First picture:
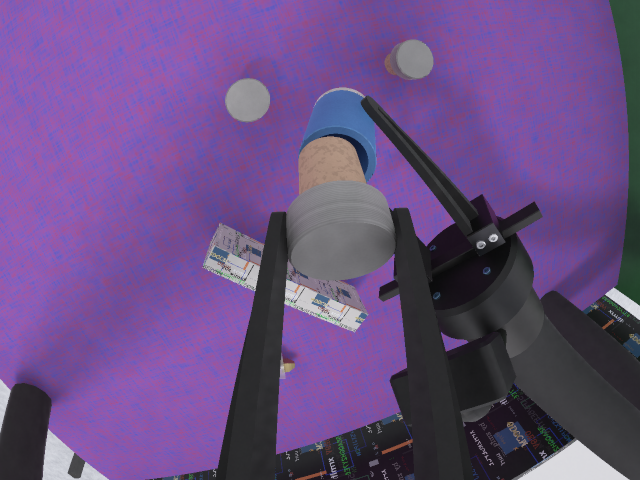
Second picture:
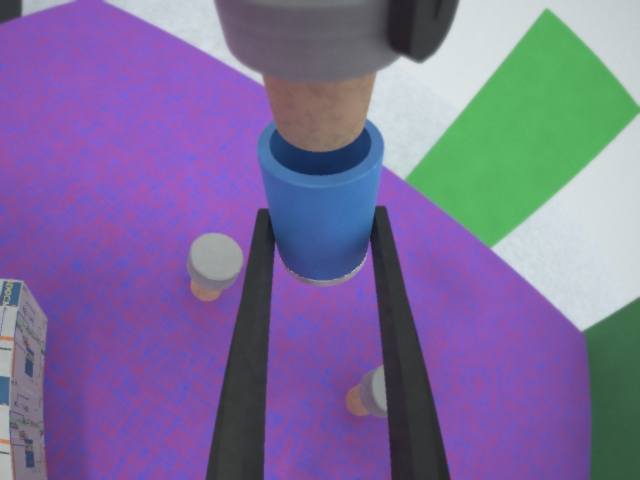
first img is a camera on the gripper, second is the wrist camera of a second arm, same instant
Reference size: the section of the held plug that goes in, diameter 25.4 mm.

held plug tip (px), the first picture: (327, 159)
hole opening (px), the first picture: (337, 161)
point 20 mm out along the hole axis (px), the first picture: (333, 188)
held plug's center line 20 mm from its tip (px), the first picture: (334, 196)
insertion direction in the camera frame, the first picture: [0.11, -0.69, 0.72]
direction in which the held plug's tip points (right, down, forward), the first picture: [-0.10, -0.81, 0.57]
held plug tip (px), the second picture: (320, 113)
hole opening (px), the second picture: (320, 139)
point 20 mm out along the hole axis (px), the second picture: (318, 70)
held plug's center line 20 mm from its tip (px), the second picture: (318, 56)
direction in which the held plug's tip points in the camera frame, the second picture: [0.01, 0.31, 0.95]
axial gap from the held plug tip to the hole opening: 5 mm
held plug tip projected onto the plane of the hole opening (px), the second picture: (320, 128)
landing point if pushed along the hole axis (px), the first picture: (329, 153)

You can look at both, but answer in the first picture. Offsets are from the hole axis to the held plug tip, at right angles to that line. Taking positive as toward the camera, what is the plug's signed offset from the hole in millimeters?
+3 mm

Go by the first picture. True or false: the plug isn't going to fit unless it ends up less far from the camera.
False

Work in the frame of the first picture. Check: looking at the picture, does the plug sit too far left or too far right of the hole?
Too far left

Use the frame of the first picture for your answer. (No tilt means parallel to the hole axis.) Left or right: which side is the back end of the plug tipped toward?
Right

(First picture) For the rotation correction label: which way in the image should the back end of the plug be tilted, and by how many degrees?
Left, 13°

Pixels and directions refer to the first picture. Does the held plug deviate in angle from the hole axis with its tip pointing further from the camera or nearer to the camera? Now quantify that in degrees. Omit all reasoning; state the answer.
nearer, 10°

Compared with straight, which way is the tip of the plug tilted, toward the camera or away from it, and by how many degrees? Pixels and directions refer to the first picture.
Toward the camera, 10°
